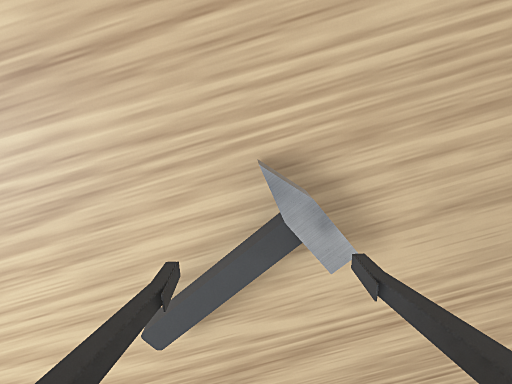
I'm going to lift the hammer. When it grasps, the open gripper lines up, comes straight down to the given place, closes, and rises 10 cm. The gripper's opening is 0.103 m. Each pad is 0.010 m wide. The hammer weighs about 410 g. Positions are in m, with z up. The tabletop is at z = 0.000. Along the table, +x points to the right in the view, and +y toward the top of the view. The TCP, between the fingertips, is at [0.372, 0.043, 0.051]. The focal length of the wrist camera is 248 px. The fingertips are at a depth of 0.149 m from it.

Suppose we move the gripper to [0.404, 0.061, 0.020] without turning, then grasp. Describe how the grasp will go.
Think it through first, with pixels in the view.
Open fingertips: [234, 219] and [380, 213]
Their height above the table: 0.020 m
Way in: clear.
The fingers overlap it by 0.004 m from their tips.
Width at the pads: 0.036 m
Once gripped, the pads press on it about 10° from head-on.
Weight: about 410 g
Center of mass: [299, 226], 0.011 m horizontally from the middle of where it's gripped
The pads can hold that.
Answer: It's held firmly, and lifts cleanly.
